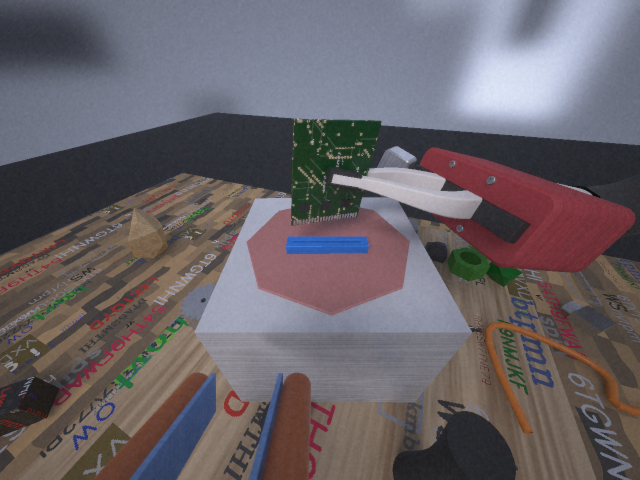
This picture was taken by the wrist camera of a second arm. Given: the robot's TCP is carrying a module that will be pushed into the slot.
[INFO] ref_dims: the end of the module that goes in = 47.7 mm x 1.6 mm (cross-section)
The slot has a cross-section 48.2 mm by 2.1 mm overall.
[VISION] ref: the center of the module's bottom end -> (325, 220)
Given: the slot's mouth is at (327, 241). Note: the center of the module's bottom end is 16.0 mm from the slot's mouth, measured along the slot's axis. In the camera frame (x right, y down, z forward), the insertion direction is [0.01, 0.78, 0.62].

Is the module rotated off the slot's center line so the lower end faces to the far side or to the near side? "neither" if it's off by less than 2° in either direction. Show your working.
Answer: If it were straight, the module would be seen about 56° from end-on
It's seen about 55° from end-on
Its back end leans 56 - 55 = 1° to the near side, so its lower end points to the far side
Answer: neither
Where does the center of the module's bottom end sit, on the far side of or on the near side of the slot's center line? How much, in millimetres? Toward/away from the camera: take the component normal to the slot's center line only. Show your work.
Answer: Lower end at (325, 220), slot at (327, 241)
Gap along the axis ≈ 16.0 mm
Pushed straight in, it lands at (325, 238)
Its miss has a component of 2.1 px to the far side
Scale that way ≈ 0.89 px/mm
Offset = 2.1 / 0.89 = 2.4 mm
Answer: 2.4 mm to the far side
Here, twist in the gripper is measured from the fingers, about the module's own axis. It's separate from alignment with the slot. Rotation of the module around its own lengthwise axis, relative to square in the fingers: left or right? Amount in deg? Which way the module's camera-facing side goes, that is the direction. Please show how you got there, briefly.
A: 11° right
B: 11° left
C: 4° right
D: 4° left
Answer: Across its lower end, its midline runs from (291, 225) to (356, 216)
Square in the fingers, that would run from (290, 221) to (358, 220)
So it's rolled about 11° right
Answer: A
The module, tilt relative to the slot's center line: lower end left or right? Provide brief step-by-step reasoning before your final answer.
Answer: Lower end at (325, 220)
50 mm back along its center line: (336, 143)
If it were straight, that would be at (326, 142)
The difference has a component of 10.0 px right
At about 1.89 px/mm, that's 10.0 / 1.89 = 5.3 mm
Its back end leans asin(5.3 / 50) = 6° that way, so its lower end points left
Answer: left
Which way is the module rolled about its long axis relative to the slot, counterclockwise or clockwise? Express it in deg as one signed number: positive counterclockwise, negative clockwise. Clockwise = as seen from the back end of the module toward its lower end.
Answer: 20
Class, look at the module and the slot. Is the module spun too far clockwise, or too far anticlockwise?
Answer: anticlockwise
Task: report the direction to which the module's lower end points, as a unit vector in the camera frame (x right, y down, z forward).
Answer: [-0.09, 0.76, 0.64]
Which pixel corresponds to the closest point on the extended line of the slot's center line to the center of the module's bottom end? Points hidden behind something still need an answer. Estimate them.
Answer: (327, 222)
